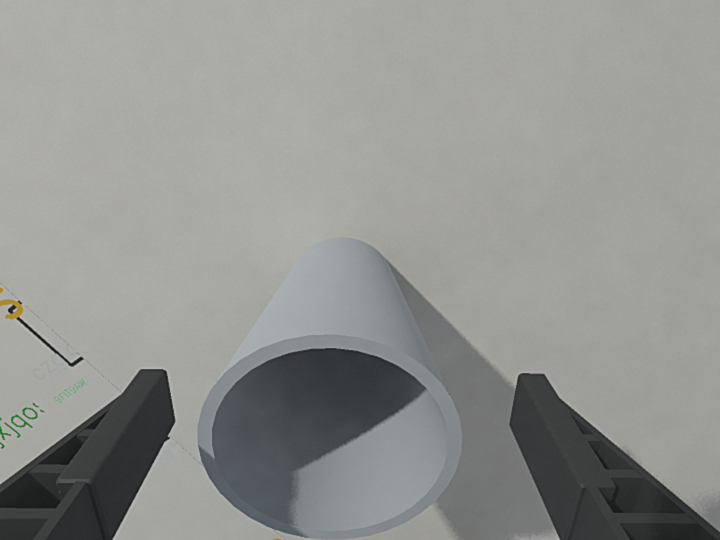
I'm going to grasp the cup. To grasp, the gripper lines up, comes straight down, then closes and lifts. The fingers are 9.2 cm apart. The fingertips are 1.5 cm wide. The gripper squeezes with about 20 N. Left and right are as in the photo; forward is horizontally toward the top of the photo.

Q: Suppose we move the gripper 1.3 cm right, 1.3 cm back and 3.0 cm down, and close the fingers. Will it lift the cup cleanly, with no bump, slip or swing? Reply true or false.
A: false

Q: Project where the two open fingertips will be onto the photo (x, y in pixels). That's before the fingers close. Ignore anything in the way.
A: [249, 372] and [517, 375]

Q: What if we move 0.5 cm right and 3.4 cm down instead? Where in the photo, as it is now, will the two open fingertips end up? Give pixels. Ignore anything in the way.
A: [225, 331] and [496, 334]
